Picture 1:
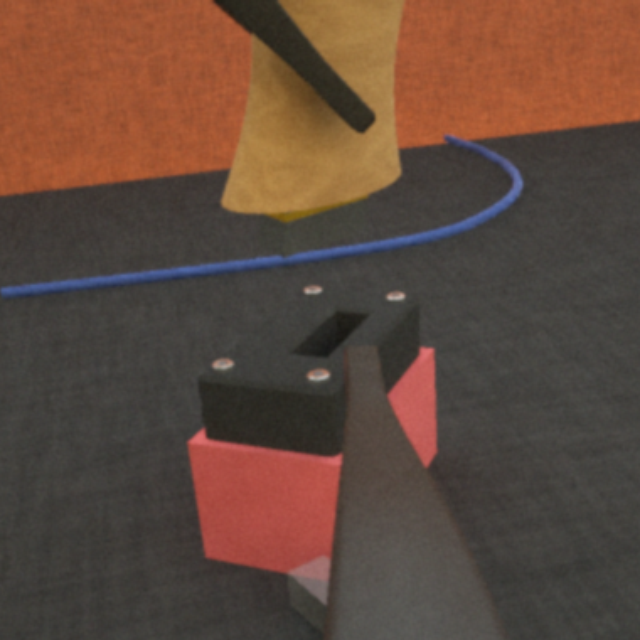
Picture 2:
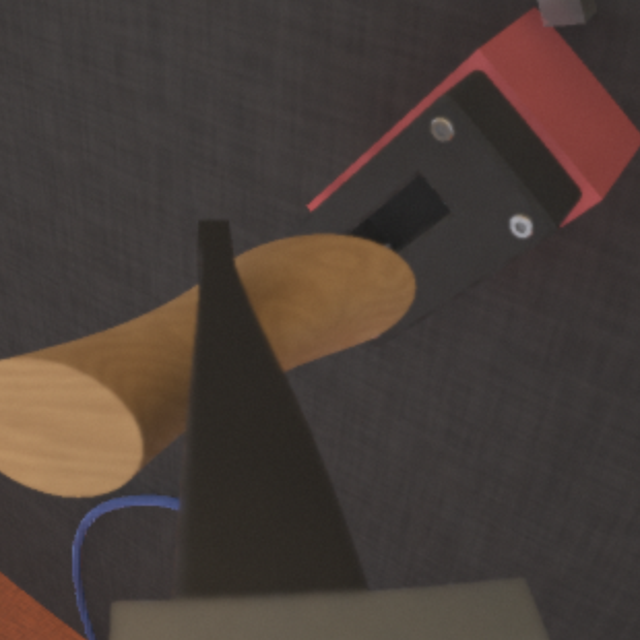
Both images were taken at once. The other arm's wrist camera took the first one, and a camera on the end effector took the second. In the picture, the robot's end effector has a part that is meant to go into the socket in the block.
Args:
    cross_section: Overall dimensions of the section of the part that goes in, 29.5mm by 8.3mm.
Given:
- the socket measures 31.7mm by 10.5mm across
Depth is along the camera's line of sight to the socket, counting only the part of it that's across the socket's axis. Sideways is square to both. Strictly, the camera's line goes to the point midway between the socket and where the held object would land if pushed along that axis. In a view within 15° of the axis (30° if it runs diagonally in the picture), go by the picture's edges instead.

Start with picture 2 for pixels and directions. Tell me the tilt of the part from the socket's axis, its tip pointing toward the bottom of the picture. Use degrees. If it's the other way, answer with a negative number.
10
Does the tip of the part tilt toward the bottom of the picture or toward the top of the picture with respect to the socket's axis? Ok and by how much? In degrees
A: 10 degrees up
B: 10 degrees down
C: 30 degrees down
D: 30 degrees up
B
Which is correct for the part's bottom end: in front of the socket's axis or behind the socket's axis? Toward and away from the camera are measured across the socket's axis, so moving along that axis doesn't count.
in front
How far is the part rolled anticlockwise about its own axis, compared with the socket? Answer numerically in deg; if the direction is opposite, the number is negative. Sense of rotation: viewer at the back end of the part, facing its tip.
-19
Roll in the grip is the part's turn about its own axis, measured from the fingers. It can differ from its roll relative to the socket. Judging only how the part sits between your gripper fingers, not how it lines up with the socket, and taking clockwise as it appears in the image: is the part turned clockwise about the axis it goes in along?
No
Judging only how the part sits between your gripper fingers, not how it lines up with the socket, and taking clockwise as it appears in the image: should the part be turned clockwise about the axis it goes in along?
Yes
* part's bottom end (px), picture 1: (312, 239)
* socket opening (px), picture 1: (330, 330)
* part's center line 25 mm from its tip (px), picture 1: (320, 138)
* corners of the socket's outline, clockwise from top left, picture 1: (286, 352), (335, 308), (370, 310), (325, 355)
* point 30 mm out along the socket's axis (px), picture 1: (321, 218)
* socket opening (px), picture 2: (390, 229)
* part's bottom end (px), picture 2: (344, 273)
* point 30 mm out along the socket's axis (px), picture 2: (317, 295)
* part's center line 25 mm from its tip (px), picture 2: (258, 317)
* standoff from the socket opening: 27 mm
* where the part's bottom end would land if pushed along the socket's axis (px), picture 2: (407, 215)
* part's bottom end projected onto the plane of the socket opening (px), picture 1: (321, 339)
